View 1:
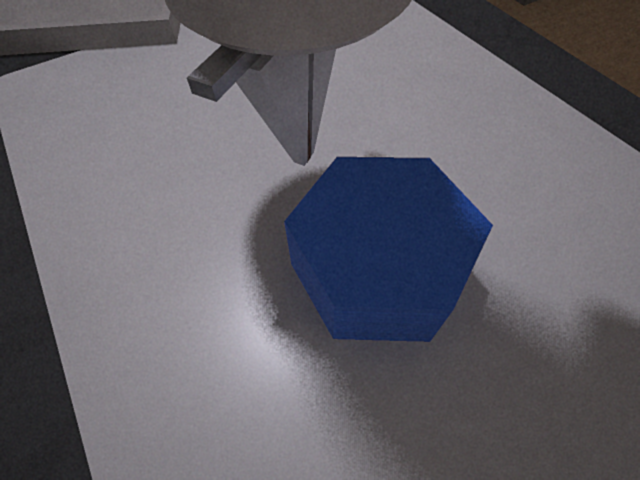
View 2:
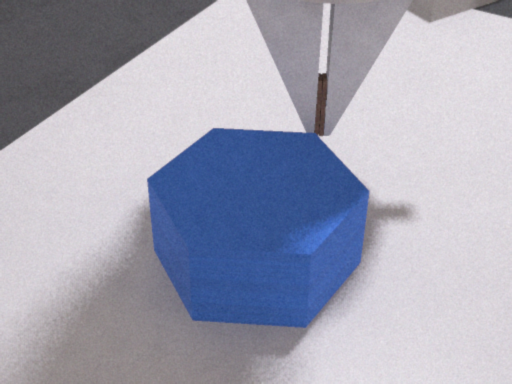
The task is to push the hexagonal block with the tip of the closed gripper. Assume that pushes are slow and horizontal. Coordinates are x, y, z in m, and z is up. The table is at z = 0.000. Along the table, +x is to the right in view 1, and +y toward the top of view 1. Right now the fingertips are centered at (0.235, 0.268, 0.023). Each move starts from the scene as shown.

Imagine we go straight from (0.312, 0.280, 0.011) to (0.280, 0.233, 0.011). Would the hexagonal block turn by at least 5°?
No

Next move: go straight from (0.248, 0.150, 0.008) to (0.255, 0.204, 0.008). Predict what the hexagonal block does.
It slides, and turns clockwise by about 20° (seen from above).

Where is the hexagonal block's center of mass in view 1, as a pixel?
(382, 246)

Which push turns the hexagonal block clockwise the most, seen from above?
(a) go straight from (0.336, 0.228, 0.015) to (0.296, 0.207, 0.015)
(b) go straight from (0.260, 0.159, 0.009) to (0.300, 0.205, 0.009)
(a)

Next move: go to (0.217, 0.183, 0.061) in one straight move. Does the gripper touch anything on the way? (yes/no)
no

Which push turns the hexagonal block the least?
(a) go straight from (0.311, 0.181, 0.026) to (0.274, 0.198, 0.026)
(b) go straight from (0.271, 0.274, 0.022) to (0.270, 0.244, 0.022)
(b)
